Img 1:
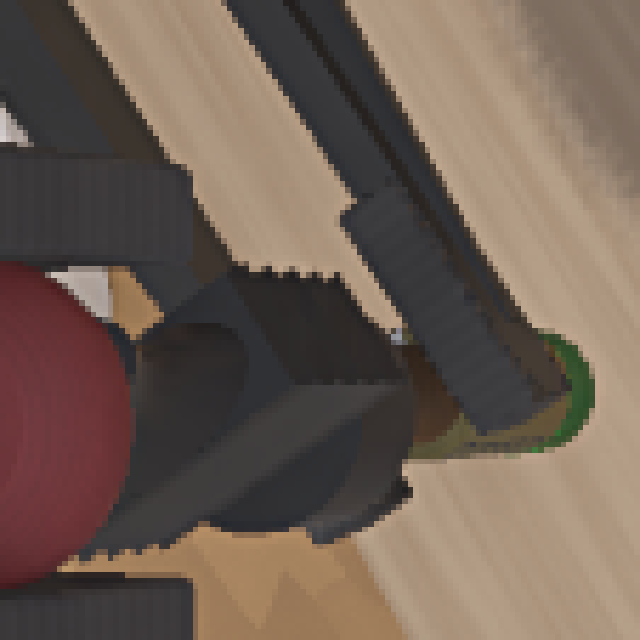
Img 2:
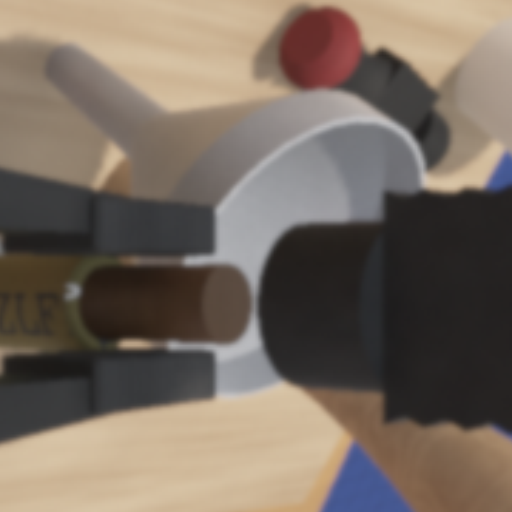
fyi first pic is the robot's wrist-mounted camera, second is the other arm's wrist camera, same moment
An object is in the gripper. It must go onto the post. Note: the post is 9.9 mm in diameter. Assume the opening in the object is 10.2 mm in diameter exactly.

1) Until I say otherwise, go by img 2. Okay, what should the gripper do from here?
Move the object 1.5 mm to the near side. Then push it straight on.
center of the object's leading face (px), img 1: [309, 411]
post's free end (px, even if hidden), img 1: [341, 395]
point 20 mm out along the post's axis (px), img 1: [257, 396]
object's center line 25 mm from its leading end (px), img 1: [193, 415]
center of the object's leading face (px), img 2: [304, 305]
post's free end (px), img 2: [228, 304]
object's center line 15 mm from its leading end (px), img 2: [417, 307]
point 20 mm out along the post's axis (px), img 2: [369, 306]
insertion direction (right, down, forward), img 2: [-0.77, 0.00, 0.64]
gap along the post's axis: 10.2 mm
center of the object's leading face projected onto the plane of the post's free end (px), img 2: [236, 304]
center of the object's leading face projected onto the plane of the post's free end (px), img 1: [349, 410]
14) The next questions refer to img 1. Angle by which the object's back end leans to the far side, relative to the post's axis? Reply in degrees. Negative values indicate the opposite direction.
0
